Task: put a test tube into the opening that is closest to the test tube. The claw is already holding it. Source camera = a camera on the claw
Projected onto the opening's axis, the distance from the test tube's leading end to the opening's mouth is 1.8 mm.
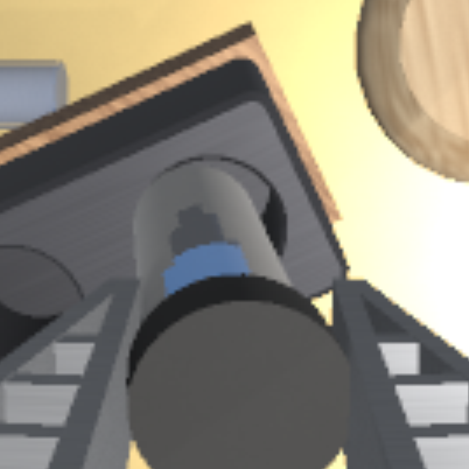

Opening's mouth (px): (211, 229)
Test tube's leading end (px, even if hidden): (194, 223)
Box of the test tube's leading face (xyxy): [139, 170, 249, 275]
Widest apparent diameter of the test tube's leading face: 110 px
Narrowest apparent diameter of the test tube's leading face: 104 px
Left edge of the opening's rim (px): (139, 229)
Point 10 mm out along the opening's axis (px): (212, 247)
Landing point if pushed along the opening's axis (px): (194, 220)
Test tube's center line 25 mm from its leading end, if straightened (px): (194, 269)
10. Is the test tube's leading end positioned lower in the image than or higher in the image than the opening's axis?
Higher
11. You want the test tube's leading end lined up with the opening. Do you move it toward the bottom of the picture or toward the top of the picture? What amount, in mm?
Down, 1.6 mm
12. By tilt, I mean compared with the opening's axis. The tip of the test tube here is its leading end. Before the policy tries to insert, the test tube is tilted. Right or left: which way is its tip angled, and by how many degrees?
Left, 4 degrees
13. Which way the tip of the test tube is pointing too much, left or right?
It points too much to the left.
